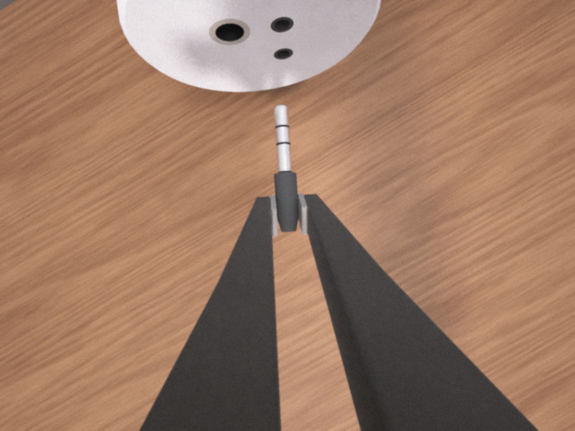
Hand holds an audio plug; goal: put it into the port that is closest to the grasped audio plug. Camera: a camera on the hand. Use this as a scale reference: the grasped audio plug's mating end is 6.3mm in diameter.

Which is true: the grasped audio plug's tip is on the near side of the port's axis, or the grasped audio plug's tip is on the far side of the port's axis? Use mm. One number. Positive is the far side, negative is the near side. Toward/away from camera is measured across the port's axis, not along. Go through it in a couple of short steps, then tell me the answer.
Tip at (280, 106), port at (282, 24)
Gap along the axis ≈ 34.4 mm
Pushed straight in, it lands at (270, 29)
Its miss has a component of 2.7 px to the far side
Scale that way ≈ 1.46 px/mm
Offset = 2.7 / 1.46 = 1.8 mm
Answer: 1.8
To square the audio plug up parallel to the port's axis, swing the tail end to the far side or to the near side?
far side
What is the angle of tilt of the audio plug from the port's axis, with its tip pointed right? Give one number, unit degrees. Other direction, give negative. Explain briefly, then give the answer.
Tip at (280, 106)
50 mm back along its center line: (288, 219)
If it were straight, that would be at (296, 218)
The difference has a component of 8.6 px left
At about 2.25 px/mm, that's 8.6 / 2.25 = 3.8 mm
Its tail end leans asin(3.8 / 50) = 4° that way, so its tip points right
Answer: 4
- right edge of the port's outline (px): (289, 23)
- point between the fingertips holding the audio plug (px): (287, 207)
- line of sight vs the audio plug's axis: 68°
